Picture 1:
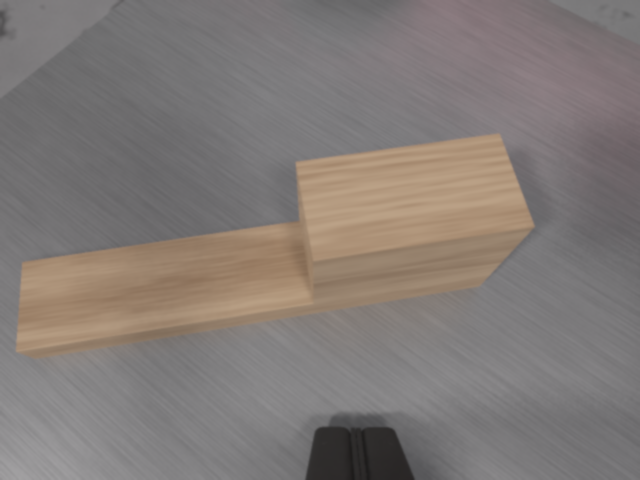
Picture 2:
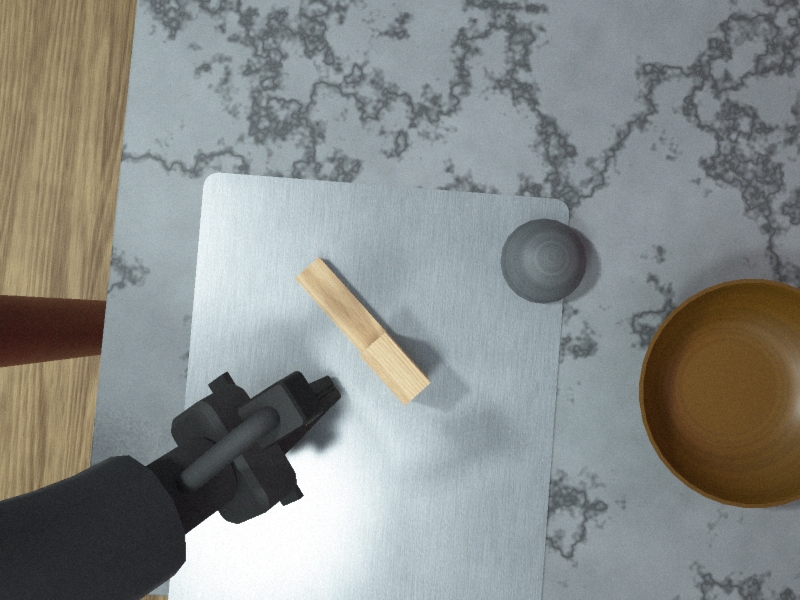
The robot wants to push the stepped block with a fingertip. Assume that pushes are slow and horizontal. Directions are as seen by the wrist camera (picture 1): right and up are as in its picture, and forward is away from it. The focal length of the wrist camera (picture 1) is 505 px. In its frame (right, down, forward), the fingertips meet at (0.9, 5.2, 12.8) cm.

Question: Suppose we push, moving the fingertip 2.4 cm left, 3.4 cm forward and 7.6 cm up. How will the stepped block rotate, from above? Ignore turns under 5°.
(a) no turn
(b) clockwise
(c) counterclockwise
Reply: b

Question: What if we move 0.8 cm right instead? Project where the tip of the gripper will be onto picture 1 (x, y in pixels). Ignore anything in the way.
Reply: (386, 443)
